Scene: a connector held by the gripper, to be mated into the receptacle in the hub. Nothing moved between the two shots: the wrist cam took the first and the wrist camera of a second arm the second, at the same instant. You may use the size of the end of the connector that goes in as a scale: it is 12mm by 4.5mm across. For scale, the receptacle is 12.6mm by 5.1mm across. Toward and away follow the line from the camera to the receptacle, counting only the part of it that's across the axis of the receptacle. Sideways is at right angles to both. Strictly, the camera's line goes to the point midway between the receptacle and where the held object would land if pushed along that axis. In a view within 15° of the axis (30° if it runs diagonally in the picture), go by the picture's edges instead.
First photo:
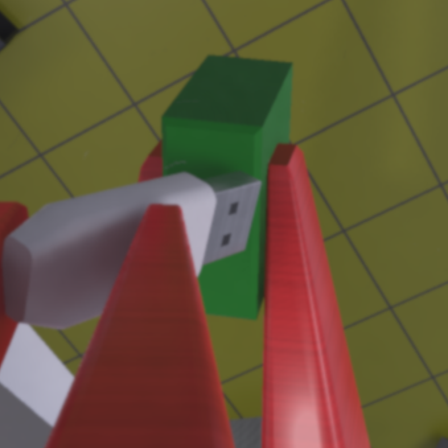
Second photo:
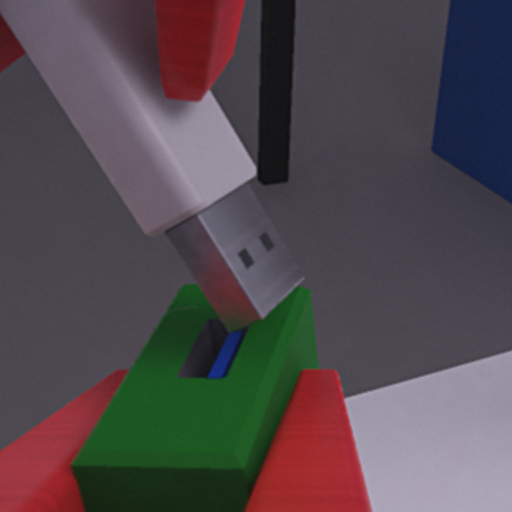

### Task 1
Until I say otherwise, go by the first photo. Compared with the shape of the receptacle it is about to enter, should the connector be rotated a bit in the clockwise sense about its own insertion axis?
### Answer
No
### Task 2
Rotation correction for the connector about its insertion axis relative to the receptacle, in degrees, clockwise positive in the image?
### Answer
-9
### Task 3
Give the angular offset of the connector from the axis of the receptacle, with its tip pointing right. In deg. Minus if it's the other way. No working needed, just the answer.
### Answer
30
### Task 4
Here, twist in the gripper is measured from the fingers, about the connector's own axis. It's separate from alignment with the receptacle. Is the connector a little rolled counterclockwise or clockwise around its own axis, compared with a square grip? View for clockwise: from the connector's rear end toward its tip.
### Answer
Clockwise
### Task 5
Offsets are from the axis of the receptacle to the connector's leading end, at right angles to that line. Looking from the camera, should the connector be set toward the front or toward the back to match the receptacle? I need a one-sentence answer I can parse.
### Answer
It should be set toward the back.
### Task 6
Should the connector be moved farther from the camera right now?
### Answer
Yes
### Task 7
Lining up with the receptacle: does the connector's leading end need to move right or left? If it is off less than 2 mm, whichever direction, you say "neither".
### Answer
Left
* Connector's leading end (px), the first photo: (242, 210)
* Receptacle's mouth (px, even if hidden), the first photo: (213, 215)
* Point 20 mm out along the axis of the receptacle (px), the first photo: (181, 281)
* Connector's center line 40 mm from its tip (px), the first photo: (30, 275)
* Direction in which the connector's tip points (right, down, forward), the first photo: [0.57, -0.20, 0.79]
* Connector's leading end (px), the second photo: (269, 305)
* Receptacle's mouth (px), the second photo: (216, 347)
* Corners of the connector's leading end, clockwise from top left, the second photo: (229, 335), (274, 292), (306, 277), (263, 319)
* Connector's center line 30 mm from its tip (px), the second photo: (102, 38)
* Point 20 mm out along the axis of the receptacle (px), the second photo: (185, 162)
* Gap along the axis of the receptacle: 3.3 mm
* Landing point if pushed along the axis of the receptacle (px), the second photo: (272, 332)
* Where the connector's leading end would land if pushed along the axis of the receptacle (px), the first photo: (246, 200)
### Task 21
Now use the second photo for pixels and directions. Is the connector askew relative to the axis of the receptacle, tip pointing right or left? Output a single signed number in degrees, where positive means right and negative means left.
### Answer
24
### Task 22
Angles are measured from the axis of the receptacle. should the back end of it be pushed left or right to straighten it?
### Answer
right
